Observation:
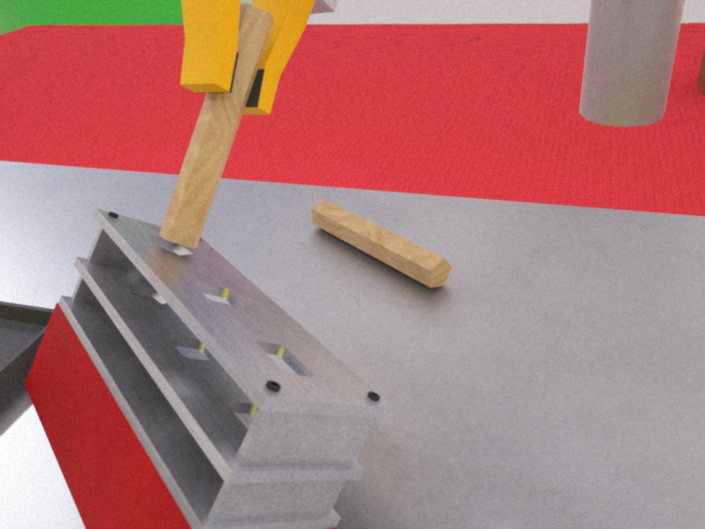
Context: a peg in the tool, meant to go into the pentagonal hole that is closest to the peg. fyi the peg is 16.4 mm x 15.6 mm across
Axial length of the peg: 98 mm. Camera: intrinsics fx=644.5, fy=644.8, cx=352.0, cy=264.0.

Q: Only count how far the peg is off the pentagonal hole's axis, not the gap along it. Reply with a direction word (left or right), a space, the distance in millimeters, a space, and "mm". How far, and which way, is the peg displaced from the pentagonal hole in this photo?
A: right 2.8 mm
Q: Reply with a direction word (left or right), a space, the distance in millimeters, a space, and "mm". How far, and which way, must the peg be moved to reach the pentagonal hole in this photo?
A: left 2.8 mm
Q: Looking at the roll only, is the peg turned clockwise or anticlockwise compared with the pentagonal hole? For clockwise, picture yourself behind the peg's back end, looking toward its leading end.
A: Anticlockwise
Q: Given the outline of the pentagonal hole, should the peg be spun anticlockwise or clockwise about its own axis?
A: Clockwise
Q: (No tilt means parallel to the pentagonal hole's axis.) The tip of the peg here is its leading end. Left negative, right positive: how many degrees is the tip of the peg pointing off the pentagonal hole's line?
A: 4°
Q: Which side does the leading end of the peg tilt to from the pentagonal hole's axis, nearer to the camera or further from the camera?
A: Nearer
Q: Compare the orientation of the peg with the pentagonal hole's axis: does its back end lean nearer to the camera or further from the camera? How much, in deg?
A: 7 degrees further
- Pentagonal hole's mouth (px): (169, 245)
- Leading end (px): (178, 242)
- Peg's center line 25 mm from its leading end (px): (198, 184)
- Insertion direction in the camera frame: [-0.42, 0.89, 0.15]
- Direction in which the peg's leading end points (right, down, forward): [-0.34, 0.94, 0.06]
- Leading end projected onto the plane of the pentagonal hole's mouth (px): (176, 247)
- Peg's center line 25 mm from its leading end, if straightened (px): (202, 186)
